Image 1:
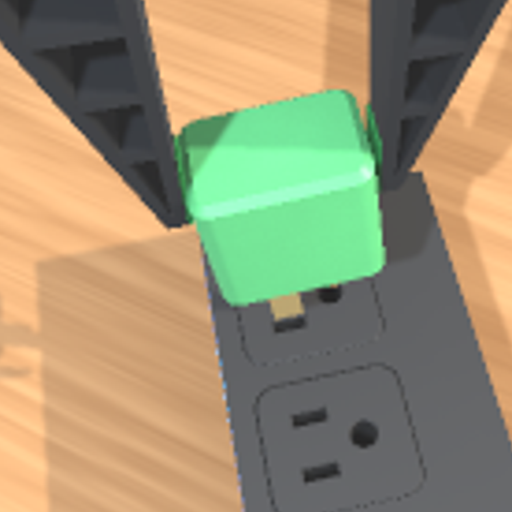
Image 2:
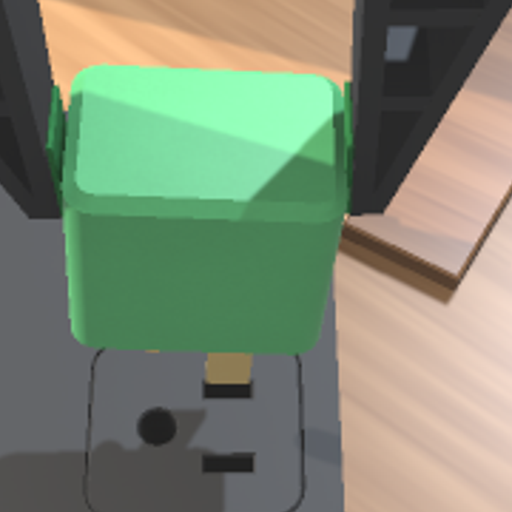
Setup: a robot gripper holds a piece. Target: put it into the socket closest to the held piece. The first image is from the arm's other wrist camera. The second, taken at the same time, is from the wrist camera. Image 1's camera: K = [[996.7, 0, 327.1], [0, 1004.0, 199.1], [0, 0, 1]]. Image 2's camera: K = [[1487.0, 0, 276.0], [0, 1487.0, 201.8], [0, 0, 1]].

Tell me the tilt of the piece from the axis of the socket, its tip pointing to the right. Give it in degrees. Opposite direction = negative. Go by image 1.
3

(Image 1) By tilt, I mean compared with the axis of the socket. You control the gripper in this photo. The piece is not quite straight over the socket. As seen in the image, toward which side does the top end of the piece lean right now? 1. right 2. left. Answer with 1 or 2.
2

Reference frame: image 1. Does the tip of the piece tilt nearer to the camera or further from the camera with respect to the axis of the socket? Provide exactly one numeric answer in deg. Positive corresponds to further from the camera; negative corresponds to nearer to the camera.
0

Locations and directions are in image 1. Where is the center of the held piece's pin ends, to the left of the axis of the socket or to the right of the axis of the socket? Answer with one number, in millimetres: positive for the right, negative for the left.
0.6

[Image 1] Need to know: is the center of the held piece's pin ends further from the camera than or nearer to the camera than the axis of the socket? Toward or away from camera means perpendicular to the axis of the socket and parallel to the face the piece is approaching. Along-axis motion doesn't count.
Nearer

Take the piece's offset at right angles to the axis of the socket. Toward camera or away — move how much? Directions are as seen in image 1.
6.0 mm away from the camera.
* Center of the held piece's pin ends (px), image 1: (306, 284)
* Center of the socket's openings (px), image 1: (305, 296)
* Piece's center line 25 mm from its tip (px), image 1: (291, 224)
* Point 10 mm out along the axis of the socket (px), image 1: (302, 275)
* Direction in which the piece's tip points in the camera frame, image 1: [0.10, 0.56, 0.83]
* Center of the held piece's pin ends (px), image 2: (193, 341)
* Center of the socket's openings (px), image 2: (195, 426)
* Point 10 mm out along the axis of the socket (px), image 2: (194, 396)
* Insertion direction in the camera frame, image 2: [-0.02, 0.57, 0.82]
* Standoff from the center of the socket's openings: 16.1 mm
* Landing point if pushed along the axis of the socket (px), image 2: (195, 391)
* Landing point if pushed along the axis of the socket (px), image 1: (310, 318)

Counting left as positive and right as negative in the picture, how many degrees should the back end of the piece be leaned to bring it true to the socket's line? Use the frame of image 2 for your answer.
3°

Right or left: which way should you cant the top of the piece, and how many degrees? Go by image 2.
Left, 3 degrees
